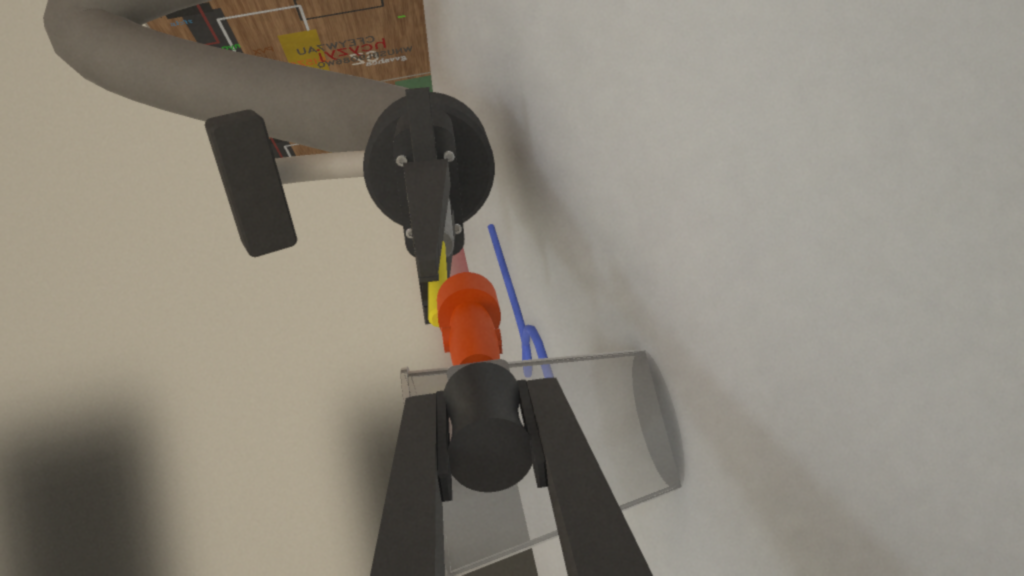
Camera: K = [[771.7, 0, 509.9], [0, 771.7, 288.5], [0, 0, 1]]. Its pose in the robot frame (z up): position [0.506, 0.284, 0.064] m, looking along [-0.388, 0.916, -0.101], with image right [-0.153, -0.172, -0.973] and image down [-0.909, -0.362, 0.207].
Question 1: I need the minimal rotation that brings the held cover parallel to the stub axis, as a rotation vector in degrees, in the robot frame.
[-1, 0, 0]
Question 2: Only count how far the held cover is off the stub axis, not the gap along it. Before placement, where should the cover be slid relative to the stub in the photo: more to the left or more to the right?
It should be slid more to the left.
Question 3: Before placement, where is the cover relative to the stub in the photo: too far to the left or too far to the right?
It's too far to the right.
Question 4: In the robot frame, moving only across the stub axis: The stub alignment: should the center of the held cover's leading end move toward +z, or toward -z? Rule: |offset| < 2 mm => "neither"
+z
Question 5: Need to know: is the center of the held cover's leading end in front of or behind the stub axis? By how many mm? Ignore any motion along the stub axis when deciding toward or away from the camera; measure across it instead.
In front, 5.6 mm
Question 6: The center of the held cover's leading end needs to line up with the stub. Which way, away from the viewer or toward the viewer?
Away
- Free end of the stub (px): (439, 319)
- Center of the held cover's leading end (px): (466, 299)
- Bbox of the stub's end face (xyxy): [432, 312, 446, 325]
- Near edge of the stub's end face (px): (438, 312)
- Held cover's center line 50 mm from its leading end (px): (479, 384)
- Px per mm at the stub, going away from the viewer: 3.1
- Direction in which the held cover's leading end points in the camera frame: [-0.11, -0.38, 0.92]
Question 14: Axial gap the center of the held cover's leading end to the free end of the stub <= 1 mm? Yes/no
Yes
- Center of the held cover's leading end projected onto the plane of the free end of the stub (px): (466, 299)
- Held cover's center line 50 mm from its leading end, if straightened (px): (476, 384)
